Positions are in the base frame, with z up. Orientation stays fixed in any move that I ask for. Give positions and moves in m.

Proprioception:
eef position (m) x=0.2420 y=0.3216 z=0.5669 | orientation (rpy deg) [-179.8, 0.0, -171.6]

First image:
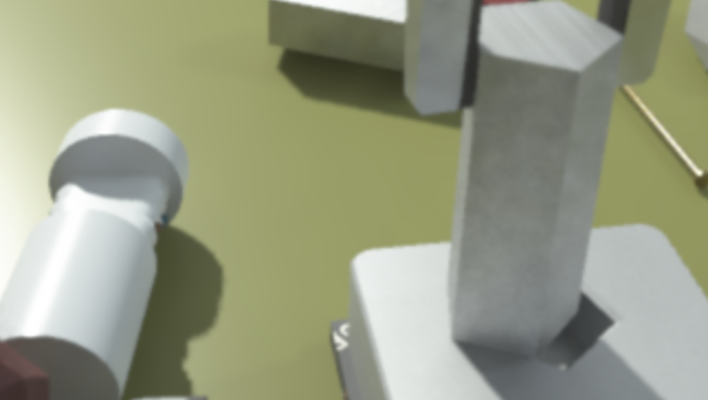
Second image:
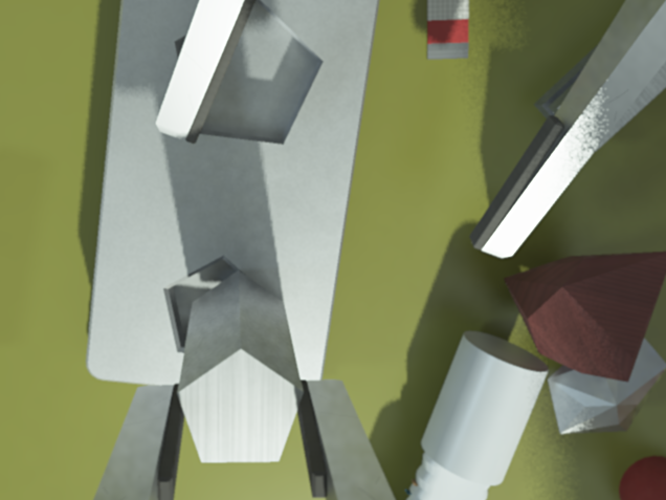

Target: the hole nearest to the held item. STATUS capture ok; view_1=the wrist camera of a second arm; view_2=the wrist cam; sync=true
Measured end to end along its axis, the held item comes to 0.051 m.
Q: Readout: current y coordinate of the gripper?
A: 0.3216 m
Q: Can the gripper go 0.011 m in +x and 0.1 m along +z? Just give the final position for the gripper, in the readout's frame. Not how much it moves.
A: x=0.2530 y=0.3216 z=0.6669
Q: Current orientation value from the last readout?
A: [-179.8, 0.0, -171.6]
